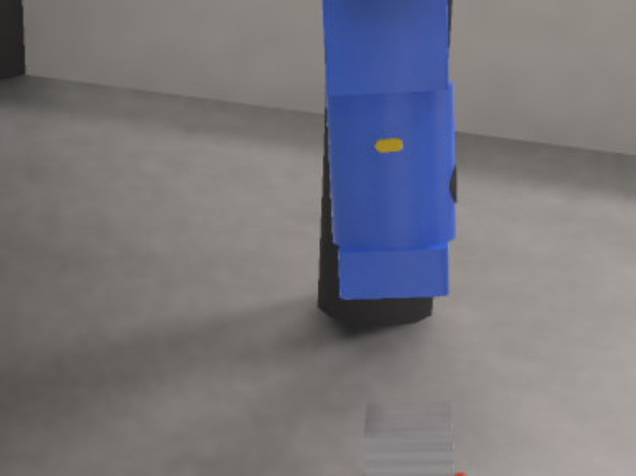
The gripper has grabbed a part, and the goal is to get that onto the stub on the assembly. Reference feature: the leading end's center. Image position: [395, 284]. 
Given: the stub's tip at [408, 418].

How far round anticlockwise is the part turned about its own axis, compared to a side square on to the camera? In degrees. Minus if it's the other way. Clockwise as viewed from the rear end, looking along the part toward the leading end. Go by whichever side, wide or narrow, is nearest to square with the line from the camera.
-2

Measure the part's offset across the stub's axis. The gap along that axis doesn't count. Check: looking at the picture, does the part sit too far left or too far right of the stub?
Too far left

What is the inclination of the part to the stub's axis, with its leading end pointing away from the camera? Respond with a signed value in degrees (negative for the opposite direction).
-4

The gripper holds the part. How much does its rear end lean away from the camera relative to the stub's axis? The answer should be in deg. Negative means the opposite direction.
4

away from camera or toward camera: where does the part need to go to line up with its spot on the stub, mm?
toward camera, 17.1 mm

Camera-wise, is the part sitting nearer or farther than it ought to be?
farther

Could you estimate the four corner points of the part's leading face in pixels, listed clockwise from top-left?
[346, 273], [448, 270], [449, 296], [339, 299]

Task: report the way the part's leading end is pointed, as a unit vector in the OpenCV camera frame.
[0.07, 0.95, 0.30]

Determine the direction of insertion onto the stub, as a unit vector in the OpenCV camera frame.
[0.10, 0.93, 0.36]

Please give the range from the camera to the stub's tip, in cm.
28.9 cm

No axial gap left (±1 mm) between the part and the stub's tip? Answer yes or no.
No

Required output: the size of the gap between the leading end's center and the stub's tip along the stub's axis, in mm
24.7 mm

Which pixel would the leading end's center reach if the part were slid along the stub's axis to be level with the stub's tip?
[401, 387]

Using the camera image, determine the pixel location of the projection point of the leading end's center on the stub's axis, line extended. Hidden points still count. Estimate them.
[402, 310]
